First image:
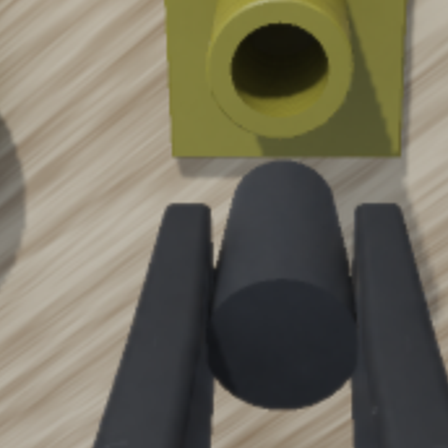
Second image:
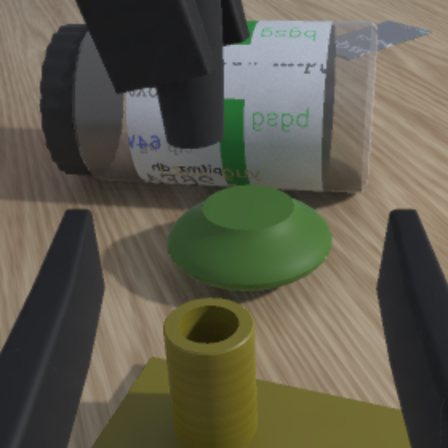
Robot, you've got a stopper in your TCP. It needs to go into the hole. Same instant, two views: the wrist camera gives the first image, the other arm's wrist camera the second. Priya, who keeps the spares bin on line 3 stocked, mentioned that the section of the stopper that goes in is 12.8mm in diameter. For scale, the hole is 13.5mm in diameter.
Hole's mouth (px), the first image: [279, 70]
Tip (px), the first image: [283, 207]
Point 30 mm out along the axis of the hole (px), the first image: [277, 155]
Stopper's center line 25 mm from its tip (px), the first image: [282, 333]
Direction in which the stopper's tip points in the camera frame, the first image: [0.03, -0.49, 0.87]
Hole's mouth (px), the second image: [208, 323]
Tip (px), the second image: [195, 136]
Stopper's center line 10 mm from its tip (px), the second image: [189, 85]
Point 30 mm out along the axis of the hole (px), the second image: [200, 204]
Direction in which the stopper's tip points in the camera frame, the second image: [0.08, 0.84, 0.53]
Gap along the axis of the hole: 45.0 mm
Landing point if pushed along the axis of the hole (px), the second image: [208, 326]
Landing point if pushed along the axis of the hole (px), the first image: [285, 68]
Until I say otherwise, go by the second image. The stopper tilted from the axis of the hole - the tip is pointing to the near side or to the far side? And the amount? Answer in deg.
0°
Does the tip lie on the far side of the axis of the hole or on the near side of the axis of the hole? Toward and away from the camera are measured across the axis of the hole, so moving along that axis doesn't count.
Near side
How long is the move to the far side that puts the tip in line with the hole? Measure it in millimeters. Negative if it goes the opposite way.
0.8
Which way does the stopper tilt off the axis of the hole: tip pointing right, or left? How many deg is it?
Right, 2°
